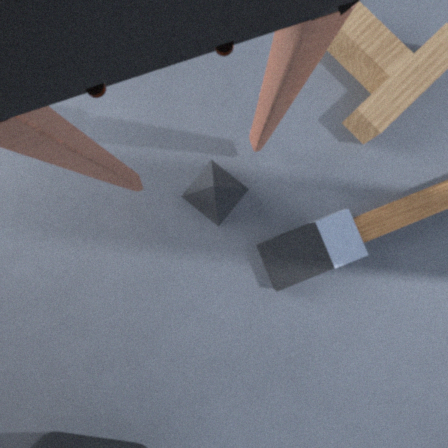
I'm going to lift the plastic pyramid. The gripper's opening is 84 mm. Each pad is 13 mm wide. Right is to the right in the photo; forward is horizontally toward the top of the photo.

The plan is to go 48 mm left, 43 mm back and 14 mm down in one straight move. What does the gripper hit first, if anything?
The plastic pyramid
